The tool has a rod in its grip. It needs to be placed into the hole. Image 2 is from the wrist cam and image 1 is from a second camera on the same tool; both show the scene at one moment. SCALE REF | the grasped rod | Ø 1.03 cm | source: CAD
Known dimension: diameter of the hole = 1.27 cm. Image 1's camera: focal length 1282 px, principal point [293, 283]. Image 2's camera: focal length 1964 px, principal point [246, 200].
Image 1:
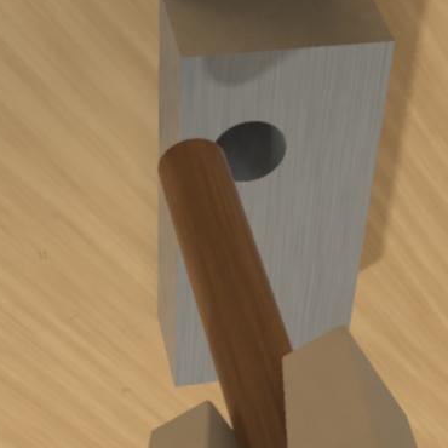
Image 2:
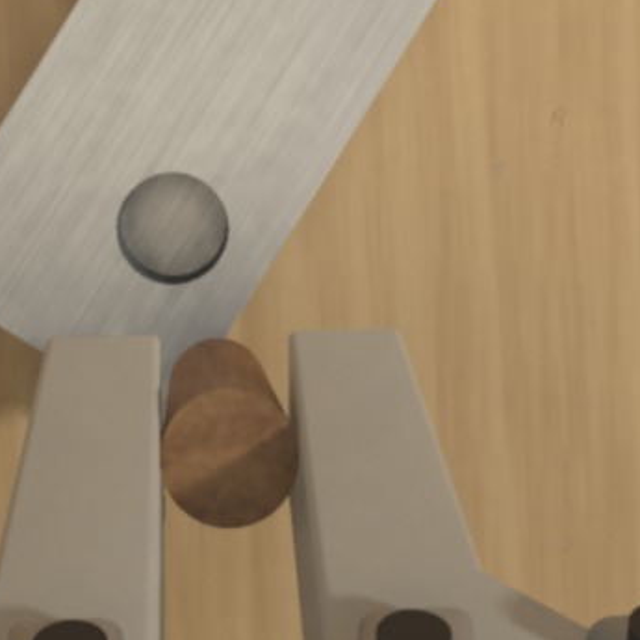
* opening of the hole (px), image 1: [248, 152]
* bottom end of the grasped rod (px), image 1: [191, 165]
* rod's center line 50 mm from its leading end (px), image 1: [277, 432]
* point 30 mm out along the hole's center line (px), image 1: [293, 278]
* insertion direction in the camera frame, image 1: [-0.24, -0.69, 0.68]
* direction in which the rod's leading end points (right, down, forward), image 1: [-0.26, -0.71, 0.65]
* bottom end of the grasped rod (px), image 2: [217, 386]
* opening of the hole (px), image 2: [172, 228]
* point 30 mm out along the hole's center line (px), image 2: [169, 242]
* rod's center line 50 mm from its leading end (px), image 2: [226, 439]
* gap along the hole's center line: 15 mm
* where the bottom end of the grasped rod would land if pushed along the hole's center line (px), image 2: [215, 370]
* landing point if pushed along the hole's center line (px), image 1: [173, 104]
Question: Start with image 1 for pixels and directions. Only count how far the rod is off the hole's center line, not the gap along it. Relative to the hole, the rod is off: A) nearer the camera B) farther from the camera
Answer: A
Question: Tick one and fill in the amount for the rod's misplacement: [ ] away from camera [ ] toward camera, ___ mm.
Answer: Toward camera, 14 mm
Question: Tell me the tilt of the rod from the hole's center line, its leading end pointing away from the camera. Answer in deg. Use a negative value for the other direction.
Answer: -2
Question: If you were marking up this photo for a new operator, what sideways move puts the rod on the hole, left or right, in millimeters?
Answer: Right, 9 mm
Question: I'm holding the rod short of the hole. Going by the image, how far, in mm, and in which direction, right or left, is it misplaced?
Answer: 9 mm, left
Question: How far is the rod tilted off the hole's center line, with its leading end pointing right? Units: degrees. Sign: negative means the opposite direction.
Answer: -1
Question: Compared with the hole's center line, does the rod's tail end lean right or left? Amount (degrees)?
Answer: right, 1 degree
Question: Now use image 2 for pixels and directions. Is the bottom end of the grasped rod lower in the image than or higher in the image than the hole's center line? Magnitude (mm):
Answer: lower, 16 mm
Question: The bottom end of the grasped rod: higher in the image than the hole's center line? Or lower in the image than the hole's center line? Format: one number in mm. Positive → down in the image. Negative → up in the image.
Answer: 16
